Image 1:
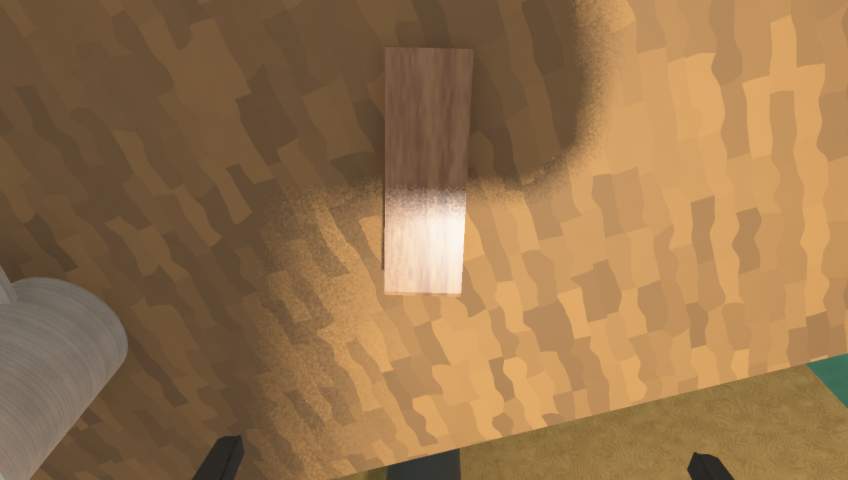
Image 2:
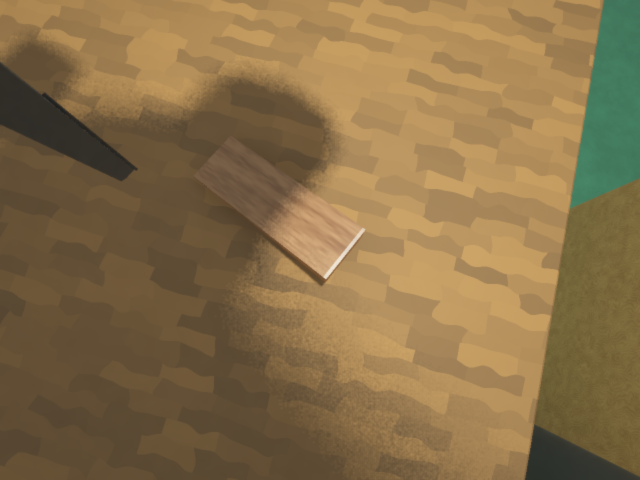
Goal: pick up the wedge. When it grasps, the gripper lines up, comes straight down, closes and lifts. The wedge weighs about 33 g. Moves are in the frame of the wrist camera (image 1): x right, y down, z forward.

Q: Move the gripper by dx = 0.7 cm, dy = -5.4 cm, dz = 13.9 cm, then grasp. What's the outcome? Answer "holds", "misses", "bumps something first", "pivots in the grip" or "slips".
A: holds

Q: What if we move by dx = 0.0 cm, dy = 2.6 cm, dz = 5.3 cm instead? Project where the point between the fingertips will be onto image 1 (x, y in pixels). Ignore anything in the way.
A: [451, 463]

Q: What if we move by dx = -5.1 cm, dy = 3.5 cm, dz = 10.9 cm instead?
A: [329, 428]

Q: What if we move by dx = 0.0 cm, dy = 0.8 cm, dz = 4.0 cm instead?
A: [455, 423]

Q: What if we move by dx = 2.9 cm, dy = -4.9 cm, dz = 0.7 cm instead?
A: [584, 231]

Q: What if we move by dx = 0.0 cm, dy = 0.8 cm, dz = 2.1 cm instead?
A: [459, 449]

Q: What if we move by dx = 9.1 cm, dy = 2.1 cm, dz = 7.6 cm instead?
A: [692, 424]

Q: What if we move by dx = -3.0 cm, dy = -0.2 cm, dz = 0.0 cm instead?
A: [330, 441]

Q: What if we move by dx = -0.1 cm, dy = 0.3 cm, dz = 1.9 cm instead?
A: [455, 434]
